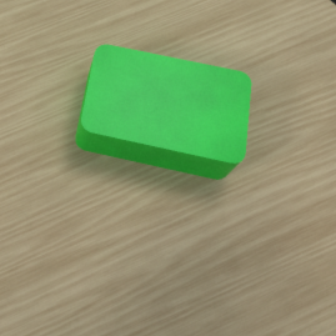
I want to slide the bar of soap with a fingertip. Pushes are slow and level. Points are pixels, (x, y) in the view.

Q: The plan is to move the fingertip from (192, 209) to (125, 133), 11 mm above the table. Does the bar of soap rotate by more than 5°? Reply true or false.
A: true
